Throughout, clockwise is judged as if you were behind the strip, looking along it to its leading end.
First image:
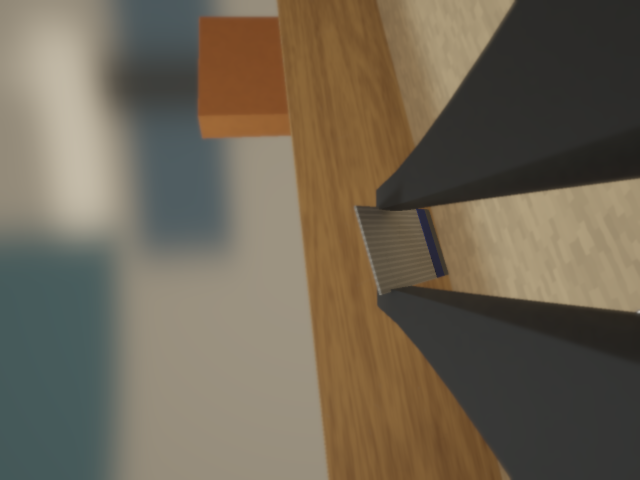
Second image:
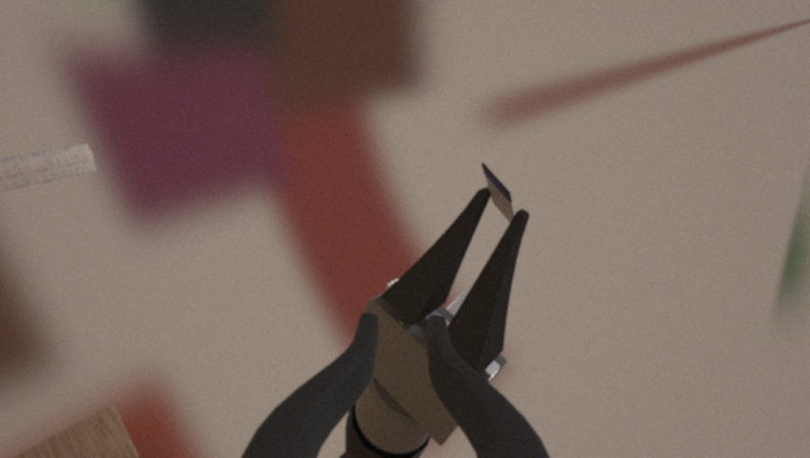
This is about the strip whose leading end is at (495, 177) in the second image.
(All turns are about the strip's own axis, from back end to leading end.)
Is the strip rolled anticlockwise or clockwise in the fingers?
Anticlockwise
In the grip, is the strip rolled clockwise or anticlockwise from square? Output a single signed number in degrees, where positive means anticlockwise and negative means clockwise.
16
